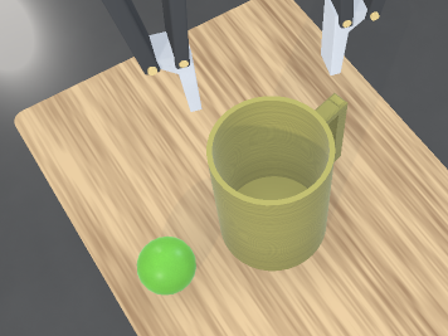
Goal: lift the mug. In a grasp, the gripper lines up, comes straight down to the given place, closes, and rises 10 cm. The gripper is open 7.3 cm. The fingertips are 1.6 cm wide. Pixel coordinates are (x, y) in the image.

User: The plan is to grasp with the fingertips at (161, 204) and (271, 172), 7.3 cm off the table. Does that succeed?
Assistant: Yes
